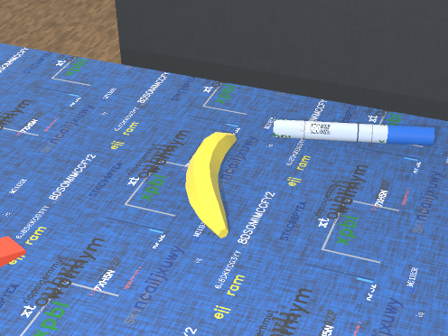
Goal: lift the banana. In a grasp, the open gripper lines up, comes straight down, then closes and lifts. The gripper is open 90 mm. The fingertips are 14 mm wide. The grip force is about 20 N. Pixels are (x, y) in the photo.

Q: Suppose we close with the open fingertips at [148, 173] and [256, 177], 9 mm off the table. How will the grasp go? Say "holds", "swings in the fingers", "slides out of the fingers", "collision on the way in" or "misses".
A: holds
